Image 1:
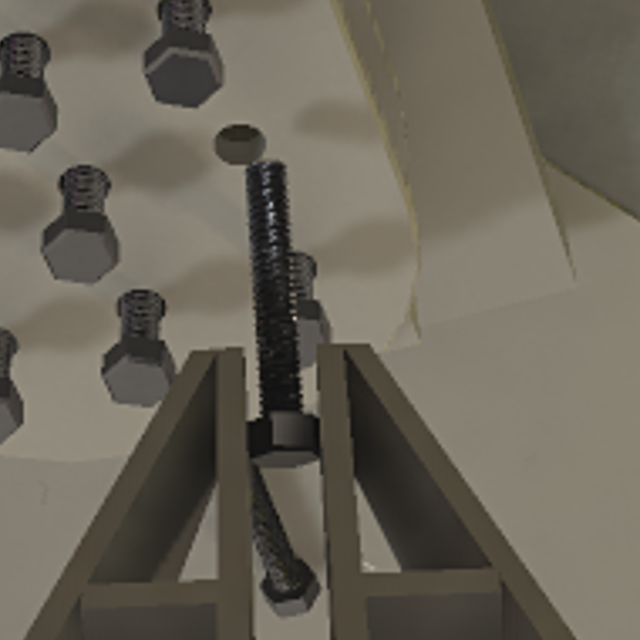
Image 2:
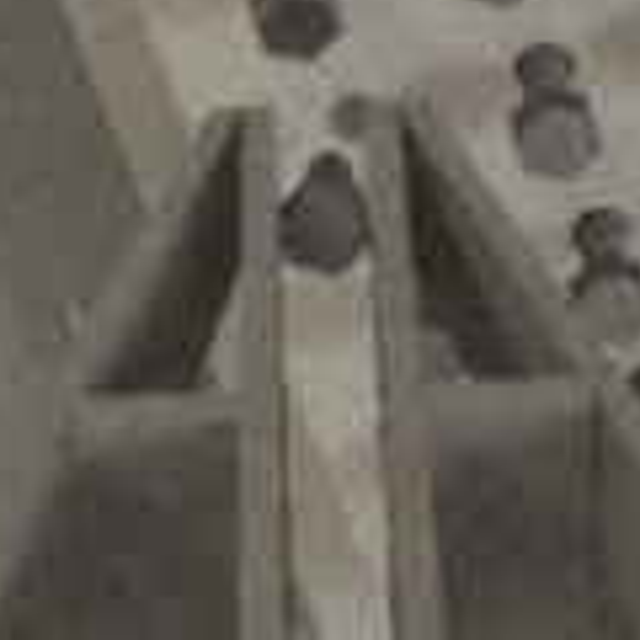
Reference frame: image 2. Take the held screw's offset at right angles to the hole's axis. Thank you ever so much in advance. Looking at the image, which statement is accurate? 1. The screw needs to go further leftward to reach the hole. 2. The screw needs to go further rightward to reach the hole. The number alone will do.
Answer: 2
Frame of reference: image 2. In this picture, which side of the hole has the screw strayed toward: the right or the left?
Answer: It has strayed toward the left.
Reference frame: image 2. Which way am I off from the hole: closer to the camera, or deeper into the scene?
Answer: Deeper into the scene.
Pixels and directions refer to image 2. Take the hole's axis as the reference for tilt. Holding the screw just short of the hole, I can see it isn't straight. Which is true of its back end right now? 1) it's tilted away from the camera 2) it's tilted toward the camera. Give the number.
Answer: 2
